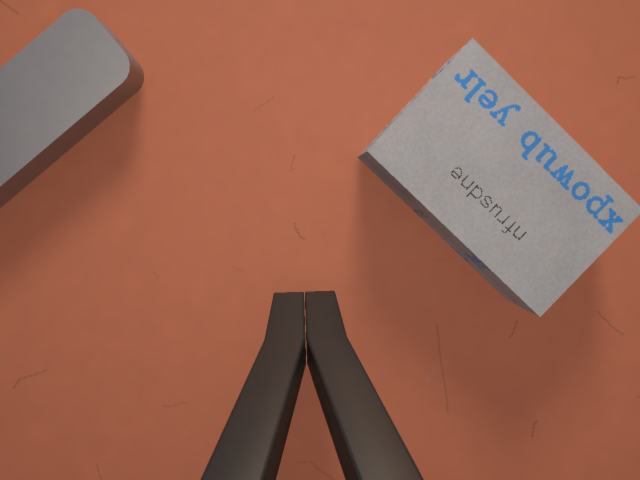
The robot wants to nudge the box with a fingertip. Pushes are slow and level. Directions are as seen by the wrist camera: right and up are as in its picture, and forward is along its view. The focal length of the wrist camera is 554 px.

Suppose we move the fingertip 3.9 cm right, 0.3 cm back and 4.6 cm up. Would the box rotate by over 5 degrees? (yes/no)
yes

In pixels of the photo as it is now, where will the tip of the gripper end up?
[451, 136]

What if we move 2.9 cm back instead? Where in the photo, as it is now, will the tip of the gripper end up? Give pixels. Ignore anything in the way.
[301, 321]

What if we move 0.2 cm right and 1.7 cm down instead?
[313, 370]
